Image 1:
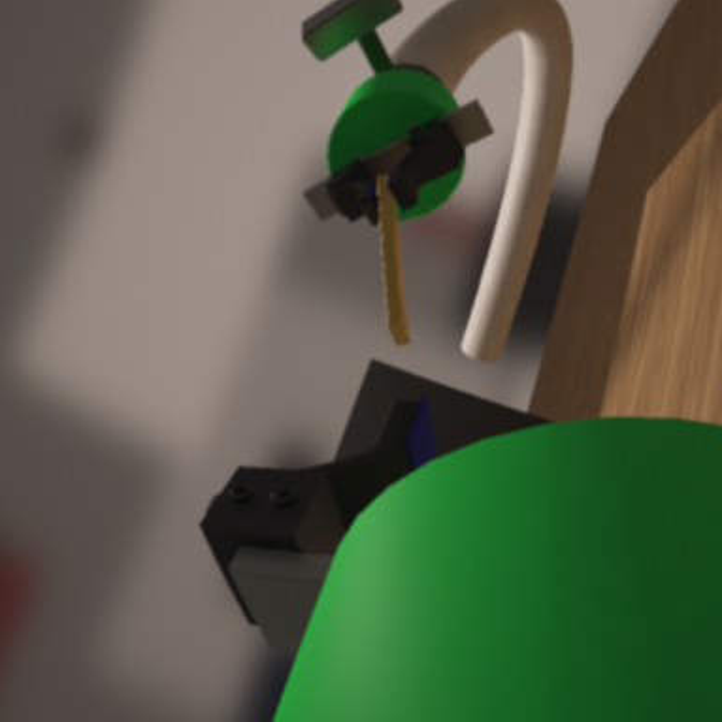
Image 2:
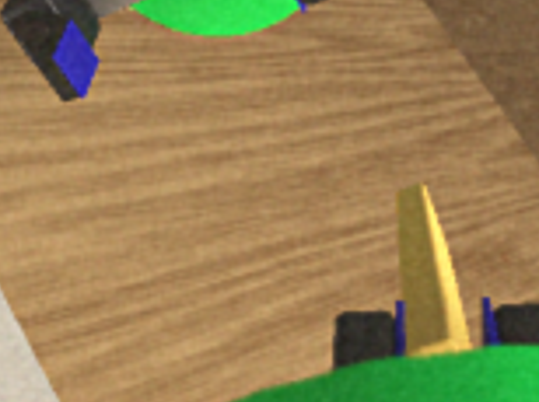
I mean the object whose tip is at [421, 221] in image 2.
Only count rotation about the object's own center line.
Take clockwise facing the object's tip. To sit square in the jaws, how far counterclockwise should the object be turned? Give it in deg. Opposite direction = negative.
17.8
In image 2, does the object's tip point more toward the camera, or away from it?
Away
